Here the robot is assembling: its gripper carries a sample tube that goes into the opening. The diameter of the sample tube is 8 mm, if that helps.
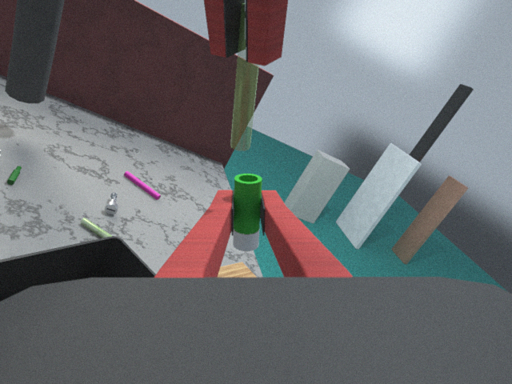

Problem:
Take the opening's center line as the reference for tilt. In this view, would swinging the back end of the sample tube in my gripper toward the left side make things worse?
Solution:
No
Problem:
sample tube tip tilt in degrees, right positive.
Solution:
-3
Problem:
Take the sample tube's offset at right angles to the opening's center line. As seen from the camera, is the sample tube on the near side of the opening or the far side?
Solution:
near
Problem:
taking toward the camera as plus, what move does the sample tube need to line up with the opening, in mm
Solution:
-5.7 mm
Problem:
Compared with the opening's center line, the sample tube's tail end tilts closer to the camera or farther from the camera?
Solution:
closer
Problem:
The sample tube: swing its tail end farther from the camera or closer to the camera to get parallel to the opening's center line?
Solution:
farther
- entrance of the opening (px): x=248, y=178
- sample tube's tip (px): x=240, y=147
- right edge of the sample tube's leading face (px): x=249, y=148
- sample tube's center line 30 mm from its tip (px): x=247, y=71
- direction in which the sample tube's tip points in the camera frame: [-0.10, 0.88, 0.47]
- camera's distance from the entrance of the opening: 16.4 cm
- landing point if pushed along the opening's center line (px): x=239, y=182
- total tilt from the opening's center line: 6 deg
